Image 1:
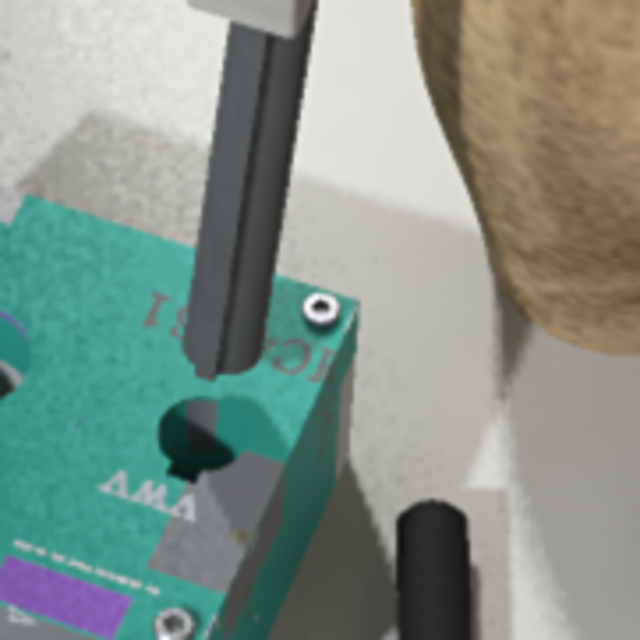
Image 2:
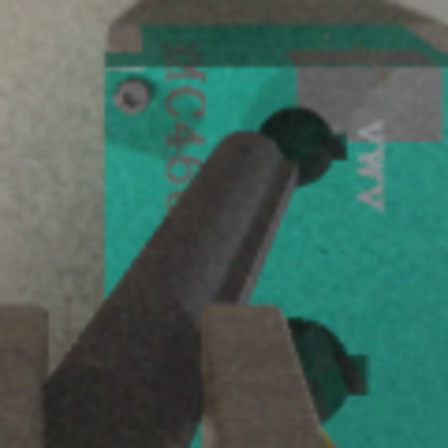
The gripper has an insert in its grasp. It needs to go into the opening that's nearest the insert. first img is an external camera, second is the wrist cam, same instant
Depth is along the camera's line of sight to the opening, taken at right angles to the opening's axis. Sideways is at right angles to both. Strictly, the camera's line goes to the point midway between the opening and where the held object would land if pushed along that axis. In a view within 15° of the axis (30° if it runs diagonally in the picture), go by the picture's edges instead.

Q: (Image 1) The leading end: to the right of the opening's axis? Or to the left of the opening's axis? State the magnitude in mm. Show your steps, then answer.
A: Leading end at [222, 349], opening at [202, 434]
Gap along the axis ≈ 11.1 mm
Pushed straight in, it lands at [221, 386]
Its miss has a component of 17.5 px to the right
Scale that way ≈ 5.73 px/mm
Offset = 17.5 / 5.73 = 3.1 mm
=> Right, 3.1 mm
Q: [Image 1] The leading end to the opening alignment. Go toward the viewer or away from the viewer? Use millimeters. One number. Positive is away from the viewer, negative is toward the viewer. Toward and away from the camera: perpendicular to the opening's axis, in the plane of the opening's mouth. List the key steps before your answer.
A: Image 1: leading end at [222, 349], opening at [202, 434]
Image 2: leading end at [247, 167], opening at [294, 147]
Let g be the gap along the axis, d the offset away from image 1's camera, and s the offset to the right in image 1
s ≈ 3.1 mm
In image 1 it looks 14.6 mm out along the axis: 0.57 g + 0.82 d = 14.6
In image 2 it looks -9.6 mm across the axis (right is positive): -0.99 d + 0.14 s = -9.6
Solving: g = 11.0 mm, d = 10.1 mm
=> -10.1
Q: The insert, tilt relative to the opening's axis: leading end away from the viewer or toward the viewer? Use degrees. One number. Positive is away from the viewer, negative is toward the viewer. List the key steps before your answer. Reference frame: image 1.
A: If it were straight, the insert would be seen about 36° from end-on
It's seen about 51° from end-on
Its tail end leans 51 - 36 = 15° away from the viewer, so its leading end points toward the viewer
=> -15
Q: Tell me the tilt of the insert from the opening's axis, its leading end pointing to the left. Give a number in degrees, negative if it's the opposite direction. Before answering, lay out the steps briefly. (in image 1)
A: Leading end at [222, 349]
50 mm back along its center line: [257, 114]
If it were straight, that would be at [227, 166]
The difference has a component of 30.1 px to the right
At about 6.07 px/mm, that's 30.1 / 6.07 = 5.0 mm
Its tail end leans asin(5.0 / 50) = 6° that way, so its leading end points to the left
=> 6
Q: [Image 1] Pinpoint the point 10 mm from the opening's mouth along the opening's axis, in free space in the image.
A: [203, 400]
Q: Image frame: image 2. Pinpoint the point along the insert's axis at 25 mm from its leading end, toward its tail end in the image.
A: [222, 211]
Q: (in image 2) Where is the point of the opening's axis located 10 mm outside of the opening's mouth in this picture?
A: [303, 162]
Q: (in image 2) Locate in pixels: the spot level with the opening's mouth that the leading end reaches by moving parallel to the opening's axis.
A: [241, 150]
